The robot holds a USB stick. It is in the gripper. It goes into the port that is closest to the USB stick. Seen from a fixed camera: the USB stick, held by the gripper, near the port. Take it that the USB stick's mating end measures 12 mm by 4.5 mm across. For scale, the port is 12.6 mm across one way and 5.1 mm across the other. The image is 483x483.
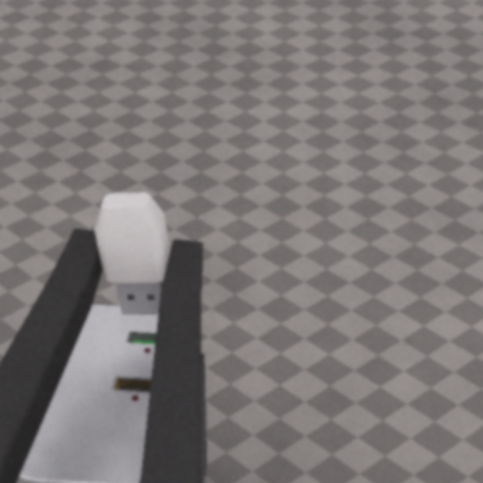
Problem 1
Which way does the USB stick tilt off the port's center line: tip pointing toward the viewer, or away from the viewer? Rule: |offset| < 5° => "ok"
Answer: ok

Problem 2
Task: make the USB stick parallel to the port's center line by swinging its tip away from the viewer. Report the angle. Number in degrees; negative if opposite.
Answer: 1

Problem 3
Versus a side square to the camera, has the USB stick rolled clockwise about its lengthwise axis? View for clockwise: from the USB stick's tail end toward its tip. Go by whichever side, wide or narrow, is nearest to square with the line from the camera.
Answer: yes

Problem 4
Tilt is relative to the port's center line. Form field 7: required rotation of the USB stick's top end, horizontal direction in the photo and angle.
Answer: Right, 6°

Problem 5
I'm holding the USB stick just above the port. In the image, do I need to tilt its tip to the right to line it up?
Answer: No
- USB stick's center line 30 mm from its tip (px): (127, 212)
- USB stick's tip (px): (145, 310)
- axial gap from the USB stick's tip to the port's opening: 9.7 mm
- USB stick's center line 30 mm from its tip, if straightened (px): (139, 212)
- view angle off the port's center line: 52°
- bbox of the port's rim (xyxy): [126, 331, 175, 346]
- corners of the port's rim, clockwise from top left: (129, 331), (175, 334), (172, 346), (126, 342)
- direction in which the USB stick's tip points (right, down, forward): [0.13, 0.72, 0.68]
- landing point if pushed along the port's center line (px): (147, 339)

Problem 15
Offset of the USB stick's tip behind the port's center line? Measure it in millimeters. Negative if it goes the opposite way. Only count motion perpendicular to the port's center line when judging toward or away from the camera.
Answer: -0.2

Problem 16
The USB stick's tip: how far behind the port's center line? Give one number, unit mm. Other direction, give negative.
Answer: -0.2
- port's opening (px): (150, 338)
